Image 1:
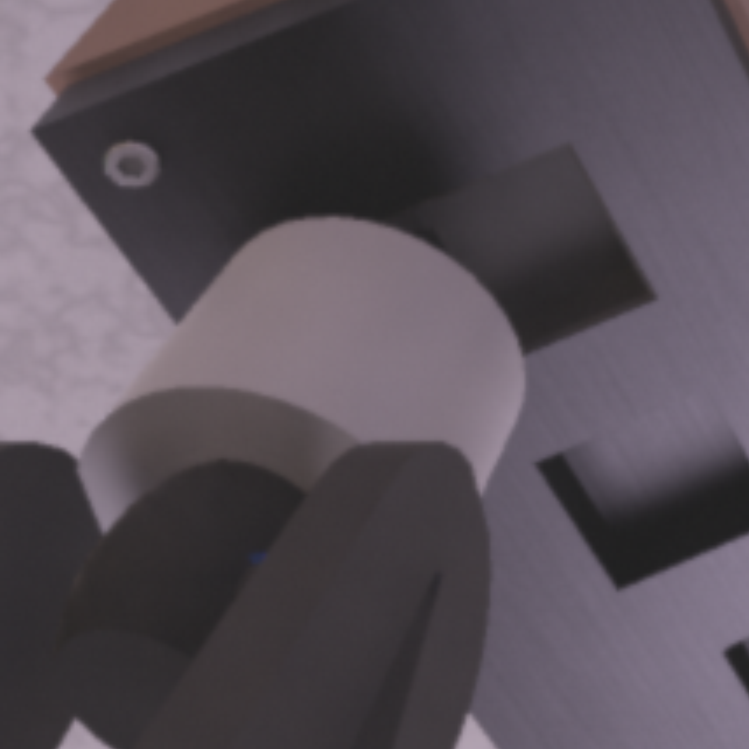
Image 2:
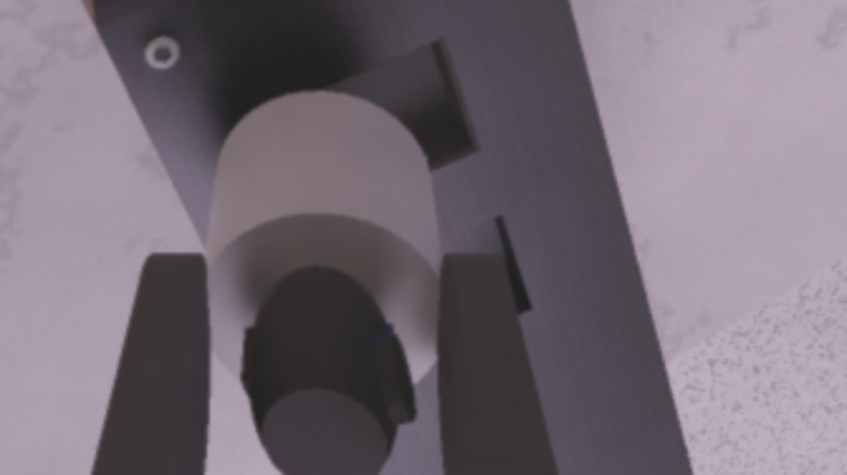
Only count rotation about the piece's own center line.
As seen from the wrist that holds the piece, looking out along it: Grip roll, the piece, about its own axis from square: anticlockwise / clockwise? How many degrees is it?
17.6° anticlockwise
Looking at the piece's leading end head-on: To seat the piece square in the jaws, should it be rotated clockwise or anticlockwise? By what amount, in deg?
17.6° anticlockwise
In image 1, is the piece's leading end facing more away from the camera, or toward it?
away
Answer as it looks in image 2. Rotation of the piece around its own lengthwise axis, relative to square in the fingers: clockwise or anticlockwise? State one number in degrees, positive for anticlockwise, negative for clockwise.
17.6
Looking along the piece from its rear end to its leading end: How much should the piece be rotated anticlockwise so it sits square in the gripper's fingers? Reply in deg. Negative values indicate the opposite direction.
-17.6
